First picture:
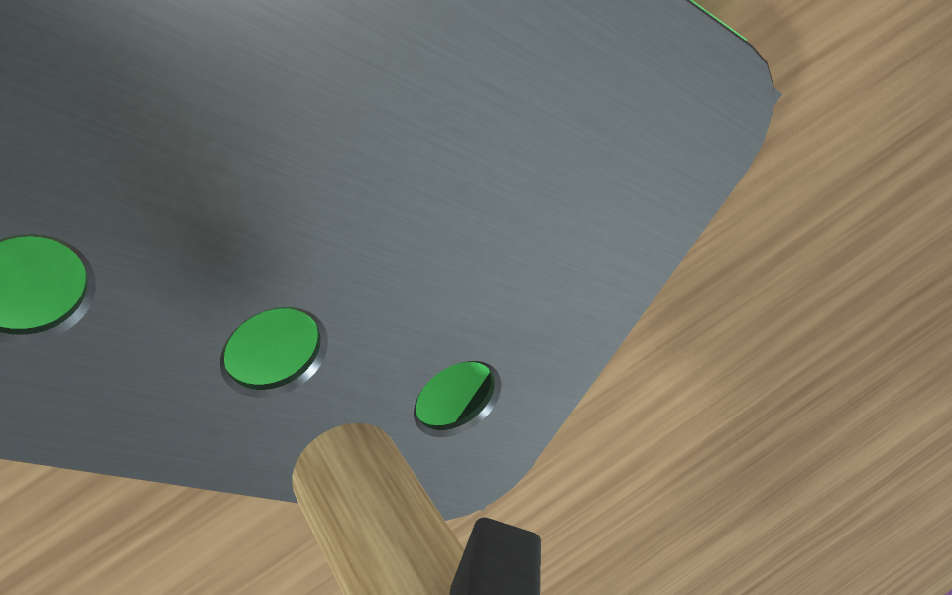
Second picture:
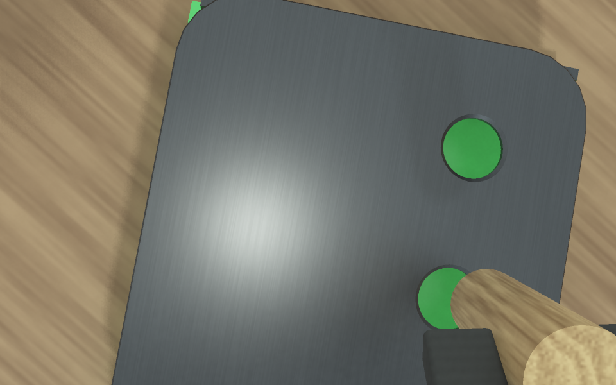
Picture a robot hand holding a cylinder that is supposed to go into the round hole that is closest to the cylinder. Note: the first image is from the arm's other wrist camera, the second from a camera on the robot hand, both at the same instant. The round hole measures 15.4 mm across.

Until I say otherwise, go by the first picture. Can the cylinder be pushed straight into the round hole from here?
No. Swing the cylinder's back end 7.6 deg farther from the camera, pivoting on its leading end. Shift the cylinder 1.1 mm left and 1.3 mm closer to the camera. Then push it straight in.
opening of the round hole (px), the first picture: (275, 353)
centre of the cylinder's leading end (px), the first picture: (345, 469)
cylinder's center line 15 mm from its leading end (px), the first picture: (384, 538)
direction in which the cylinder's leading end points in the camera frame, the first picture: [-0.43, -0.44, 0.79]
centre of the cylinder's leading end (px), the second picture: (486, 304)
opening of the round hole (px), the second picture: (449, 299)
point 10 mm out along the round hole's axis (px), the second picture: (461, 304)
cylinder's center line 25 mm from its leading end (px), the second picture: (519, 331)
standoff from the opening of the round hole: 26.6 mm
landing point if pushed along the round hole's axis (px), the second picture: (450, 292)
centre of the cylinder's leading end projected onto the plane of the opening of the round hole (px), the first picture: (284, 355)
